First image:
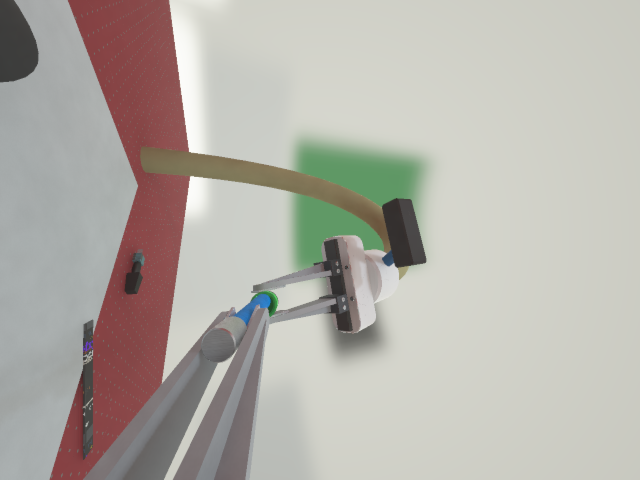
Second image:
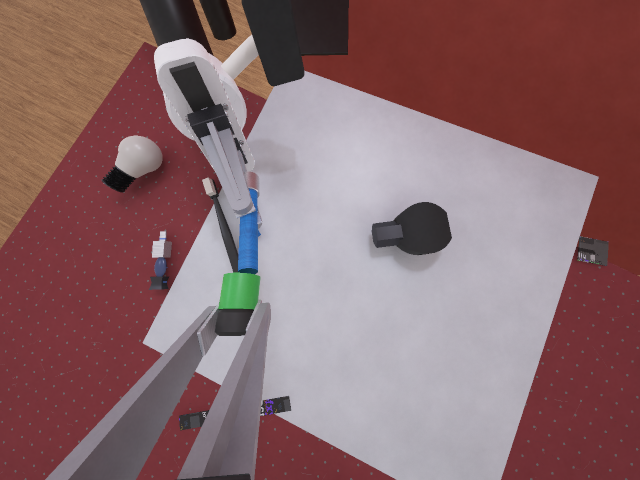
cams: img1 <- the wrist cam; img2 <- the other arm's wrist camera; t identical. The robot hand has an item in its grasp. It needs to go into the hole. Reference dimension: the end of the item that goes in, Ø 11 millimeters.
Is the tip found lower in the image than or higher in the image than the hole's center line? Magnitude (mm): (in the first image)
higher, 2.9 mm
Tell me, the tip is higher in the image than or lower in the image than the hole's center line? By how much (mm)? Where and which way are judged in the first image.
higher, 2.9 mm
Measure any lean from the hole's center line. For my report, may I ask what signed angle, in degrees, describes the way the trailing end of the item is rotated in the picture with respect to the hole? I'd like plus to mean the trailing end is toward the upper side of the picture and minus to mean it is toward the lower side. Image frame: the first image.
-10°
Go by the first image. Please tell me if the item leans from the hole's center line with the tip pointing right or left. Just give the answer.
right
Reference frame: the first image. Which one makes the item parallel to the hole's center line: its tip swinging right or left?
left
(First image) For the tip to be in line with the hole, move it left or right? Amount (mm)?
right, 0.3 mm
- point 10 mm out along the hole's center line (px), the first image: (262, 306)
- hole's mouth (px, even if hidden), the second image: (242, 276)
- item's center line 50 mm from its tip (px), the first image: (238, 325)
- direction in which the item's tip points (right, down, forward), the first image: [-0.02, 0.05, 1.00]
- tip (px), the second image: (248, 271)
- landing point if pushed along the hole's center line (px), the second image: (247, 276)
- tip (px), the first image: (262, 301)
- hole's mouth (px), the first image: (263, 305)
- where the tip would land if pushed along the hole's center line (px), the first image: (263, 301)
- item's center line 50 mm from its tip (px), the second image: (249, 203)
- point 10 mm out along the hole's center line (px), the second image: (244, 259)
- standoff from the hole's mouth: 2.5 mm
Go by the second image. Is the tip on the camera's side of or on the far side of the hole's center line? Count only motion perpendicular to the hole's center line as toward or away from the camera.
camera's side
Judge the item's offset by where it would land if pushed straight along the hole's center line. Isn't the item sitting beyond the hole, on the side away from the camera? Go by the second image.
No
